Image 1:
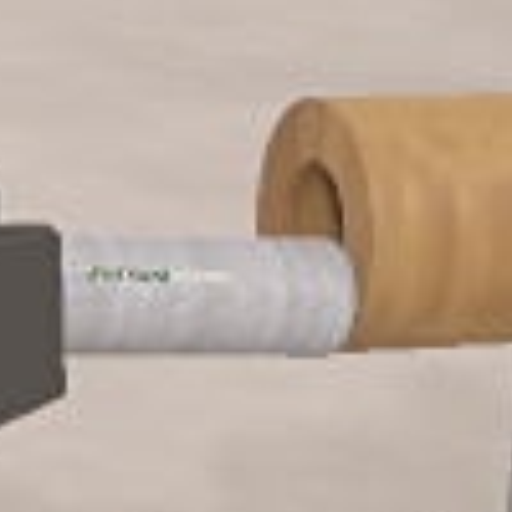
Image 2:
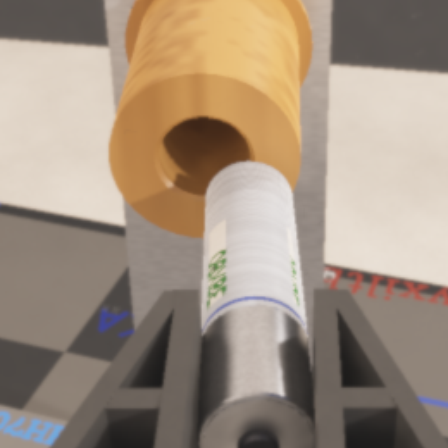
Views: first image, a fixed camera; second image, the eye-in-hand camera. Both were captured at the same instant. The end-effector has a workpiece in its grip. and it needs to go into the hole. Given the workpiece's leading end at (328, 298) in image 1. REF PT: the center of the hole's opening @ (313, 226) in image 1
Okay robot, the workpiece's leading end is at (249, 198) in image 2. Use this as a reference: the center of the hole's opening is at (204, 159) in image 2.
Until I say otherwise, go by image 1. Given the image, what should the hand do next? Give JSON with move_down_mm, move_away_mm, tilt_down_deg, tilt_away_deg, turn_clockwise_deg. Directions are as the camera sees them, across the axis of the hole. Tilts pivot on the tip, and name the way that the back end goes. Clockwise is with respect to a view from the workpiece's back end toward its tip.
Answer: {"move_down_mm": -6.5, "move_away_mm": 3.4, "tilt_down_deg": 3, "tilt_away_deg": 4, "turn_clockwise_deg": 0}
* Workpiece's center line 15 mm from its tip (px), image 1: (180, 295)
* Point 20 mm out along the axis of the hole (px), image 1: (109, 234)
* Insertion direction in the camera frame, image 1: [0.90, -0.06, 0.43]
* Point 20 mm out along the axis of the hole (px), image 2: (192, 258)
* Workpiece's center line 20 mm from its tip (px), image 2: (252, 289)
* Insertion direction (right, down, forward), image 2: [0.00, -0.52, 0.85]
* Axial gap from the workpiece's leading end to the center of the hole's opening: 1 mm
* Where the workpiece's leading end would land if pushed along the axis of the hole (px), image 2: (249, 195)
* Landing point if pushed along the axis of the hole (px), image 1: (334, 298)
